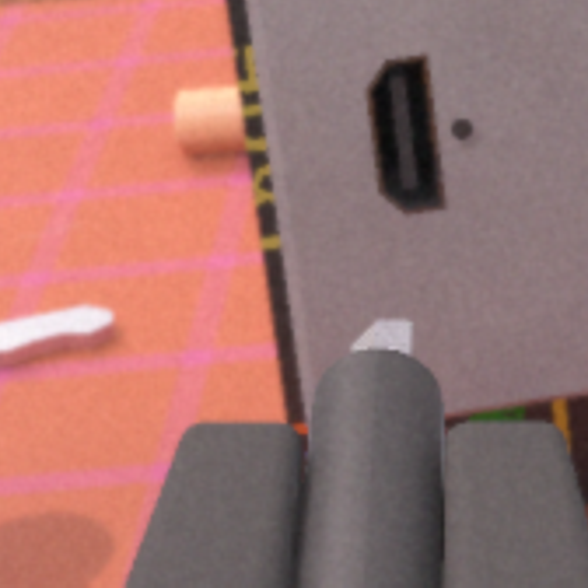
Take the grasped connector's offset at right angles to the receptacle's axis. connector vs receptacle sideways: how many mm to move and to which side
6 mm, right
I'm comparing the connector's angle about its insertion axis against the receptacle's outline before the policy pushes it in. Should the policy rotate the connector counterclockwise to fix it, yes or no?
Yes.
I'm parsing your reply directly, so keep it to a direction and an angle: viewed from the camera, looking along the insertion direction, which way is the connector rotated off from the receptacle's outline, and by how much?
clockwise 7°
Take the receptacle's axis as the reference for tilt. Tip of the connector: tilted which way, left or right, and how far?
6° to the right
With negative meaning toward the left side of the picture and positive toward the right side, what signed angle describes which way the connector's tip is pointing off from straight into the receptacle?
+6°
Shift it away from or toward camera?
Toward
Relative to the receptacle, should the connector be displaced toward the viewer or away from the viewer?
Toward the viewer
